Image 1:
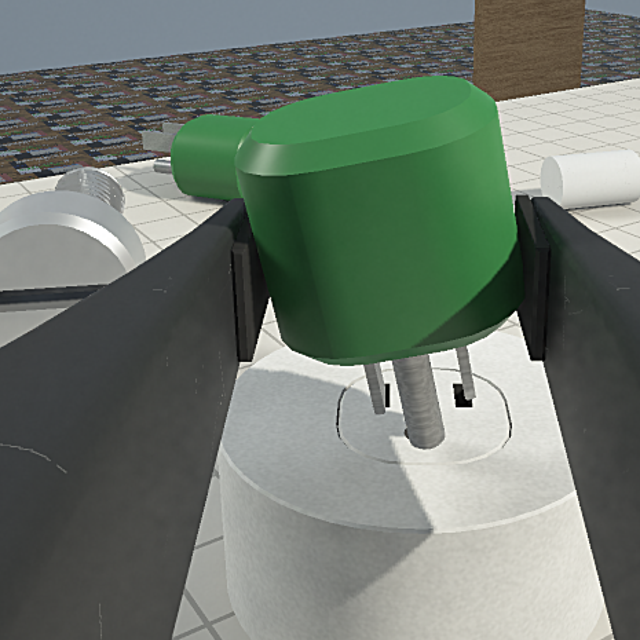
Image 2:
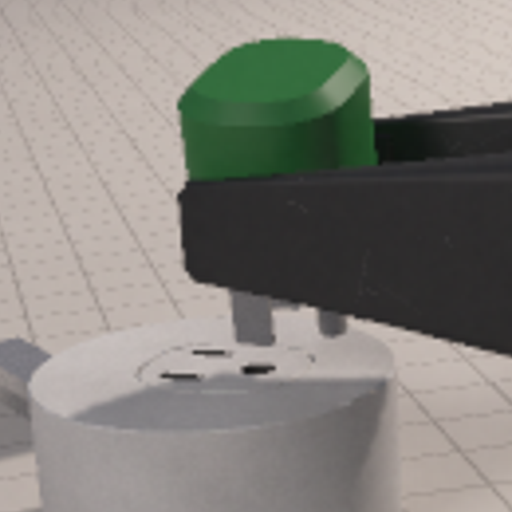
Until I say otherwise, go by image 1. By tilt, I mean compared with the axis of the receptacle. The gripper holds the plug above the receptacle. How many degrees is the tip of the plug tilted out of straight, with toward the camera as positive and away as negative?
-3°
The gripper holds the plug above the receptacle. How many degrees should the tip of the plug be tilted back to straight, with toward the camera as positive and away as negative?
+3°
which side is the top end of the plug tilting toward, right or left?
left
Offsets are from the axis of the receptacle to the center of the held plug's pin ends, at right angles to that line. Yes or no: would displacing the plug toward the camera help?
No
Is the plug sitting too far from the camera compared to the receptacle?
No
